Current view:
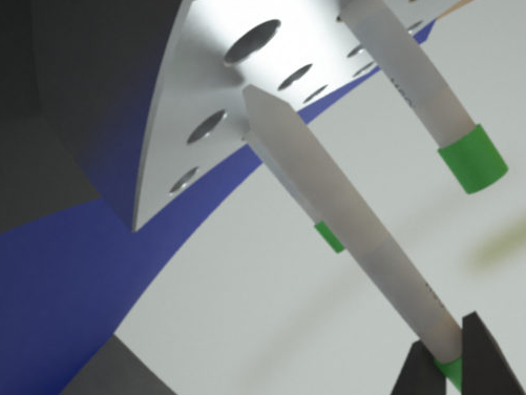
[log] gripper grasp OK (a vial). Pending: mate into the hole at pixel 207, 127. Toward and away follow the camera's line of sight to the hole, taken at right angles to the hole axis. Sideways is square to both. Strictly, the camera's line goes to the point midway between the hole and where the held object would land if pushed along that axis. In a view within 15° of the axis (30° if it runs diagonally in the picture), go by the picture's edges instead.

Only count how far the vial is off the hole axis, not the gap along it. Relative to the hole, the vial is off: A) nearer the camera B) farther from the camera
A

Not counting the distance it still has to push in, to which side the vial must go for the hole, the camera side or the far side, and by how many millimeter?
To the far side, 9 mm.

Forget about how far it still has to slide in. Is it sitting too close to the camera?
Yes

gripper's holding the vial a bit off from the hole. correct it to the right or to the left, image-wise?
to the left

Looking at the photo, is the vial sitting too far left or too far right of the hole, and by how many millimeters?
Too far right, 14 mm
